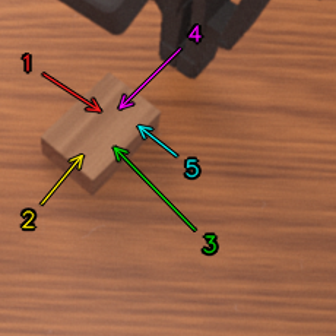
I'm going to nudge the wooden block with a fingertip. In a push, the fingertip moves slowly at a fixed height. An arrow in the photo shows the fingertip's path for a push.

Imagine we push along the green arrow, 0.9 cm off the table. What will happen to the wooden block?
It slides along with almost no turn.
